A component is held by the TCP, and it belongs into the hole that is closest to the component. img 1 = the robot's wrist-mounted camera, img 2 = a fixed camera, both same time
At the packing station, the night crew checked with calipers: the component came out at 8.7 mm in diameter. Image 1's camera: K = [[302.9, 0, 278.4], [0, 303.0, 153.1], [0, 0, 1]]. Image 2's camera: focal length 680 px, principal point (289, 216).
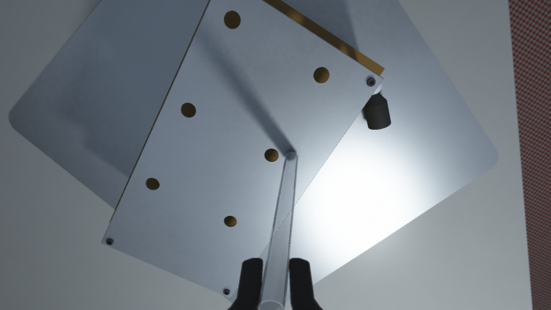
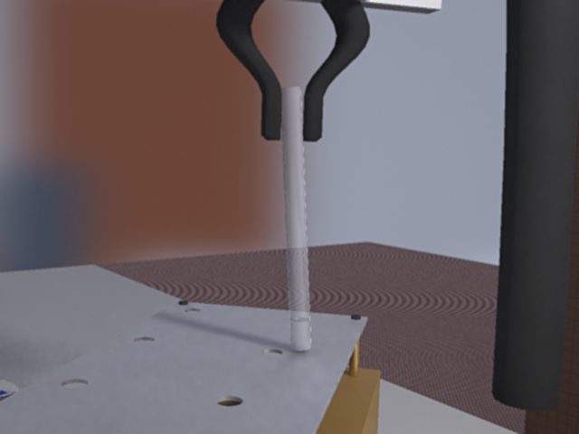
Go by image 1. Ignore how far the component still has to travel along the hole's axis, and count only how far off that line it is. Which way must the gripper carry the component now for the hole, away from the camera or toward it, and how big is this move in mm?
Toward the camera, 1.2 mm.

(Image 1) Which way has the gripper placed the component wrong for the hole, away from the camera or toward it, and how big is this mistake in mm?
Away from the camera, 1.2 mm.

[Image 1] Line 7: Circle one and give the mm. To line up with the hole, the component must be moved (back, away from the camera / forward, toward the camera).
Forward, toward the camera, 1.2 mm

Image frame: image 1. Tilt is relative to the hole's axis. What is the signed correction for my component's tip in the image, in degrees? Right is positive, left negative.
-5.6°

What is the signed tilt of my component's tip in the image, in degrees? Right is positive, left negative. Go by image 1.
5.6°

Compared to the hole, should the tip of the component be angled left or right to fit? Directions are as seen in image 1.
Left.

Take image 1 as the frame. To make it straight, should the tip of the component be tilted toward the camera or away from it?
The tip should be tilted 3.2° away from the camera.

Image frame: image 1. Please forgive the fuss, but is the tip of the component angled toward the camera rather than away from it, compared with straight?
Yes

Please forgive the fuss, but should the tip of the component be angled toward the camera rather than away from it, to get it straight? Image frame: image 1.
No

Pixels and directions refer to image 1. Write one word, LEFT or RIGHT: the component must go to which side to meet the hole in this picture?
LEFT

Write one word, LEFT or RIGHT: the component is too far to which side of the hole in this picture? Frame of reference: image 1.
RIGHT

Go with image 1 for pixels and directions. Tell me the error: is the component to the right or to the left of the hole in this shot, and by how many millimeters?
To the right, 12.9 millimeters
